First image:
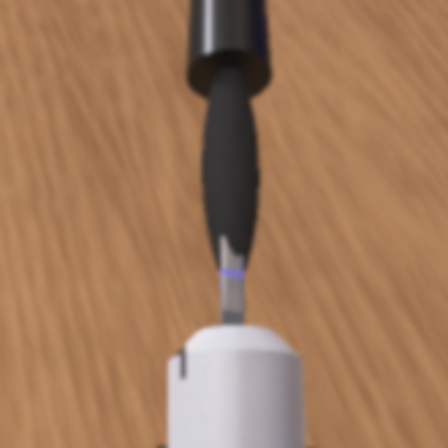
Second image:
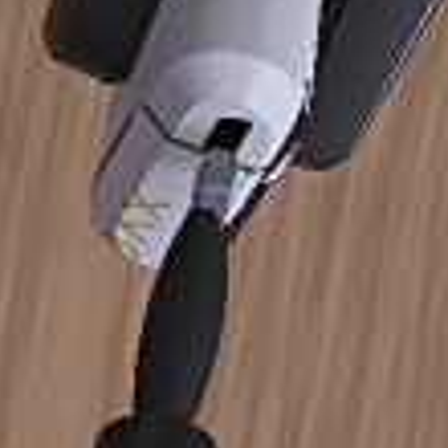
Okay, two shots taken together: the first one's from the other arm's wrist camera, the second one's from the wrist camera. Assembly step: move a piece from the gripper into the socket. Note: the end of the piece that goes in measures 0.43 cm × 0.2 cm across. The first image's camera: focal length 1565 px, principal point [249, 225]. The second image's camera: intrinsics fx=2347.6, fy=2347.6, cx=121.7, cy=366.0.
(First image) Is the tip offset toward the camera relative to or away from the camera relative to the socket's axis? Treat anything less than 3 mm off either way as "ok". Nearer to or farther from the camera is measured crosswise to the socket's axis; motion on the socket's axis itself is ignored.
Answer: ok
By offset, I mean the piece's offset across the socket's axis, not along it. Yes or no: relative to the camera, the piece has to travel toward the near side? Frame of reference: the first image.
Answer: Yes
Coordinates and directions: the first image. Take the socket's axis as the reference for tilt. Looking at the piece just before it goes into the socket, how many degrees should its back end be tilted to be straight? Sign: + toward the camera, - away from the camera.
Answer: +10°
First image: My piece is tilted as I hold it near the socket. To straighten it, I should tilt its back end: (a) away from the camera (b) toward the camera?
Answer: b
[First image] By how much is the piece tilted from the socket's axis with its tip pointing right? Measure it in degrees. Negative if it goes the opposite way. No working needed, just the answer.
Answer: 0
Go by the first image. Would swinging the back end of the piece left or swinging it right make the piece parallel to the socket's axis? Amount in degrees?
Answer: 0°
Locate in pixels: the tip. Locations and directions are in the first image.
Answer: [233, 319]
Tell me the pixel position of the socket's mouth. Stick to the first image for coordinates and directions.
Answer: [233, 333]
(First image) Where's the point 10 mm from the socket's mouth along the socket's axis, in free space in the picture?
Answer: [232, 221]
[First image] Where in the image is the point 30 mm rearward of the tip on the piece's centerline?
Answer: [228, 24]
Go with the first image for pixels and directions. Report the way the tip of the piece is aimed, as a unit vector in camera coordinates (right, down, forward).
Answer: [0.02, 0.91, -0.42]
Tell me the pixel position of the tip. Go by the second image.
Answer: [216, 163]
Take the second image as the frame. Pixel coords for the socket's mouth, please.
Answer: [225, 138]
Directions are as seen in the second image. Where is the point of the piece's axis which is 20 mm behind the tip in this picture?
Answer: [167, 397]
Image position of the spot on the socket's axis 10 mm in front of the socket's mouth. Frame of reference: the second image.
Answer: [211, 236]
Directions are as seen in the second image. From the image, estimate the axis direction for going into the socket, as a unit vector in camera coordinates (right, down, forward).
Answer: [0.13, -0.74, 0.66]
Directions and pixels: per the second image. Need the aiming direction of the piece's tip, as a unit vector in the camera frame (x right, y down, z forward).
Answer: [0.19, -0.83, 0.53]
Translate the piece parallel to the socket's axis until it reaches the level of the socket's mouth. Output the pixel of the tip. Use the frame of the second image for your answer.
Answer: [218, 149]
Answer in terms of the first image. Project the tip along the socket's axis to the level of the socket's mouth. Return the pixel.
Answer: [233, 336]
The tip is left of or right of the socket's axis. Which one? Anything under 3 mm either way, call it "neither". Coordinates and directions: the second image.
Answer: neither
